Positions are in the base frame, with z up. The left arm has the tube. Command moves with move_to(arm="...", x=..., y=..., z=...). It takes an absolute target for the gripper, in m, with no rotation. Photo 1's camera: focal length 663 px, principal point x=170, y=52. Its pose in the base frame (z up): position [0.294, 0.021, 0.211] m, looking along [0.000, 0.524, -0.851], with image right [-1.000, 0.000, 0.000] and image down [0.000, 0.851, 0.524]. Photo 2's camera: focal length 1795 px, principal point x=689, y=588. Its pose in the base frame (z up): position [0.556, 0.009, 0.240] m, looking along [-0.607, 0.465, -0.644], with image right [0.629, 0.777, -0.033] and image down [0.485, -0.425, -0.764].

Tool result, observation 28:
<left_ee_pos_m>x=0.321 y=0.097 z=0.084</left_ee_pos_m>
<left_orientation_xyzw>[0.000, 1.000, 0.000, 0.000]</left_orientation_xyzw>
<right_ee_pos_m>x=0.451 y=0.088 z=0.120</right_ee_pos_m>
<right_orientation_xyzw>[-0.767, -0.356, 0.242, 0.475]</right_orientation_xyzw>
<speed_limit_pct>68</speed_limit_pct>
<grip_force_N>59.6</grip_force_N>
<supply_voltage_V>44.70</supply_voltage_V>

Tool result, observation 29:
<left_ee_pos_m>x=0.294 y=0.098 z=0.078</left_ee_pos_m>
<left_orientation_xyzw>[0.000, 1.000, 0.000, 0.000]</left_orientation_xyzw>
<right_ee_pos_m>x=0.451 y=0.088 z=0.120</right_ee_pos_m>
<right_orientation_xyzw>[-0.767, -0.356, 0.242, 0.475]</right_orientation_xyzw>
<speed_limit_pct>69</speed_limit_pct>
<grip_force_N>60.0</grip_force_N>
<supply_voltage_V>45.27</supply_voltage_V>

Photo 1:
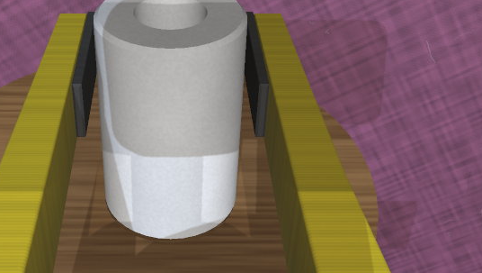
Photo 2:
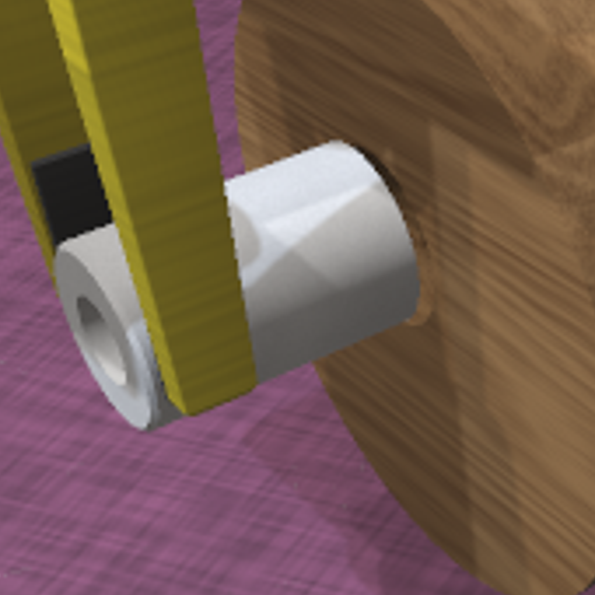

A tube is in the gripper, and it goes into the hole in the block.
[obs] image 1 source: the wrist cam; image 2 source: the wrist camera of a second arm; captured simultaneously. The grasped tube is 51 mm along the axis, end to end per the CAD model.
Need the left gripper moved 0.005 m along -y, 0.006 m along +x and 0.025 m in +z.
move_to(arm="left", x=0.300, y=0.093, z=0.103)

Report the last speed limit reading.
69%
